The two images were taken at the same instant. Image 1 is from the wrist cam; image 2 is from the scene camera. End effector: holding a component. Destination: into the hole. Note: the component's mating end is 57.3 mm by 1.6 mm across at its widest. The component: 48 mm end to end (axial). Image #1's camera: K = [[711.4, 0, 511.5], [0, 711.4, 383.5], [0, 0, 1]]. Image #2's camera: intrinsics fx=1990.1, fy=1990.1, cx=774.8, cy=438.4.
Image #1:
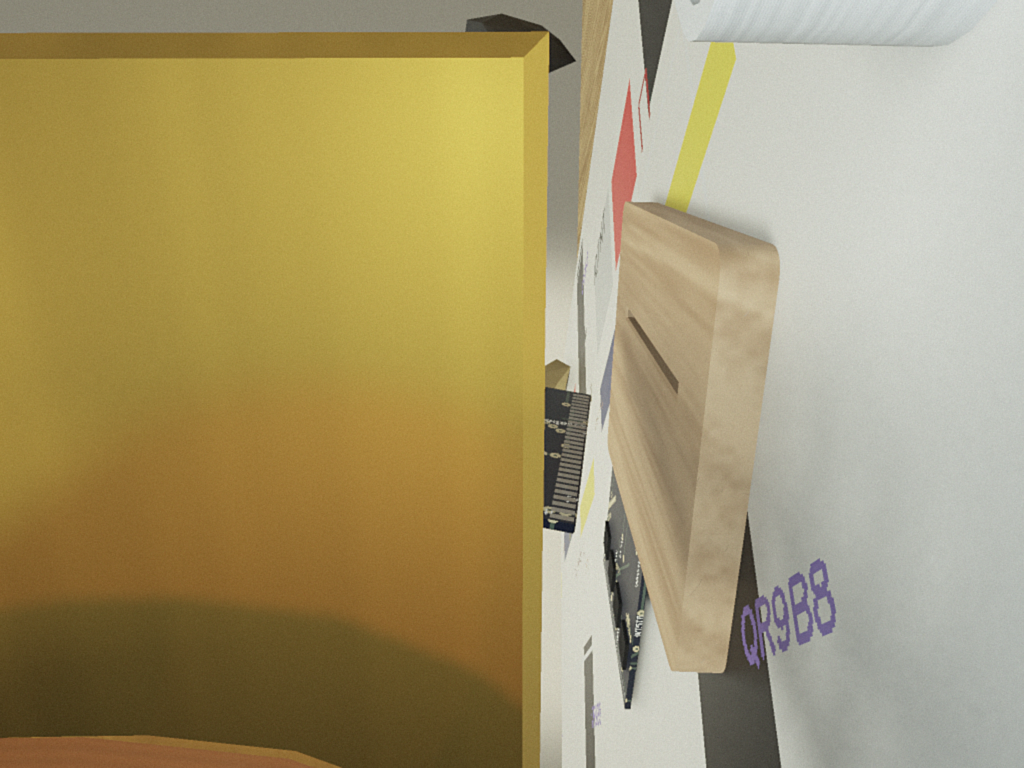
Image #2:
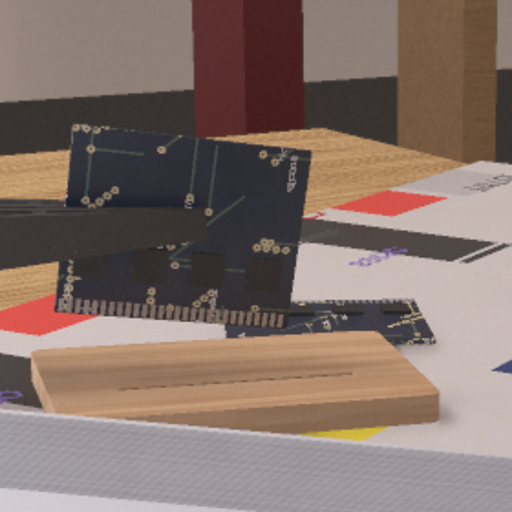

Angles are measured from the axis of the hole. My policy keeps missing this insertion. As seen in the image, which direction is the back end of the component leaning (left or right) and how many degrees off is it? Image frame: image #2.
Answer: Right, 8 degrees
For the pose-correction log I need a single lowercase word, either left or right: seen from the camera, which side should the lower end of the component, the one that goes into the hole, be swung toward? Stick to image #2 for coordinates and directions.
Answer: right
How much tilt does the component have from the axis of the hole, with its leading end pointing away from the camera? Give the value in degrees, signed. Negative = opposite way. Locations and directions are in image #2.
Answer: 5
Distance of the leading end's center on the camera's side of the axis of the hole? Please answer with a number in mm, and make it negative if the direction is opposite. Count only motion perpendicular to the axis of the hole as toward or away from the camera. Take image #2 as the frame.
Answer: -14.8
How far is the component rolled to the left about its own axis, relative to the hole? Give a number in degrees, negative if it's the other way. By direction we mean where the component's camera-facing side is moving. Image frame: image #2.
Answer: 1
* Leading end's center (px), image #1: [584, 450]
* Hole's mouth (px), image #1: [646, 343]
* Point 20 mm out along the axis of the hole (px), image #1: [543, 341]
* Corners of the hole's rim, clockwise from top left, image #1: [626, 307], [677, 383], [676, 398], [625, 317]
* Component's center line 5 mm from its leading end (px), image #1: [557, 445]
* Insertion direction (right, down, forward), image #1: [1.00, 0.03, -0.01]
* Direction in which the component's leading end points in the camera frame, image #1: [0.98, 0.17, -0.09]
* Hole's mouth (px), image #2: [238, 380]
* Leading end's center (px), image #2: [173, 320]
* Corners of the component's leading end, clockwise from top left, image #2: [57, 310], [282, 326], [283, 329], [58, 312]
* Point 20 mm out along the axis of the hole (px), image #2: [236, 303]
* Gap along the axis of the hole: 12.0 mm
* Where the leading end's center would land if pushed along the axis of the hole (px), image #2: [174, 365]
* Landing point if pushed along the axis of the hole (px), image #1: [650, 452]
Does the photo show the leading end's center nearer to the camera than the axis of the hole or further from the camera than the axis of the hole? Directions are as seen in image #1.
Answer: Nearer
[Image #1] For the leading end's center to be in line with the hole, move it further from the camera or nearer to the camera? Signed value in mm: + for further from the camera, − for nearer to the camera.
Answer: 6.5
